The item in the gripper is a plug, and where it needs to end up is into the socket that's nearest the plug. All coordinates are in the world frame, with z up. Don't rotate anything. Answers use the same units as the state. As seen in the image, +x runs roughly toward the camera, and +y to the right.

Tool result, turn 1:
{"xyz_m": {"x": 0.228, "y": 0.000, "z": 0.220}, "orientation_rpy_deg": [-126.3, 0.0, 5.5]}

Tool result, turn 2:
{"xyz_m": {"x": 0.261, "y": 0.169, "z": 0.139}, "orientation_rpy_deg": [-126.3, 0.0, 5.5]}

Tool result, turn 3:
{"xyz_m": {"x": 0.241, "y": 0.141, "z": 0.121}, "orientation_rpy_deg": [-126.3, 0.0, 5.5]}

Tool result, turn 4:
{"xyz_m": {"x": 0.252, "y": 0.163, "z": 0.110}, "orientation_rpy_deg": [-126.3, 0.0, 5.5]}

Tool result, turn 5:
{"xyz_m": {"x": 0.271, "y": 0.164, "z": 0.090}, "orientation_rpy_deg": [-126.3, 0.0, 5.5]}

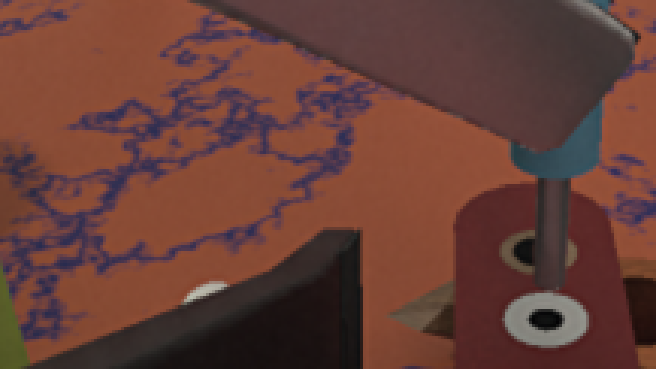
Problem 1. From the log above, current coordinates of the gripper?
{"x": 0.271, "y": 0.164, "z": 0.090}

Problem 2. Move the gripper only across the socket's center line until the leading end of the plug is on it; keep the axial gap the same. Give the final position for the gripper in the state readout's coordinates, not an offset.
{"x": 0.271, "y": 0.164, "z": 0.090}

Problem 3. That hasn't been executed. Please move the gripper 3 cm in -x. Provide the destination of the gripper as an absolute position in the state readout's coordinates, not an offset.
{"x": 0.241, "y": 0.164, "z": 0.090}

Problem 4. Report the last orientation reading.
[-126.3, 0.0, 5.5]

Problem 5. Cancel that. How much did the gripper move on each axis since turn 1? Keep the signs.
{"x": 0.043, "y": 0.164, "z": -0.130}
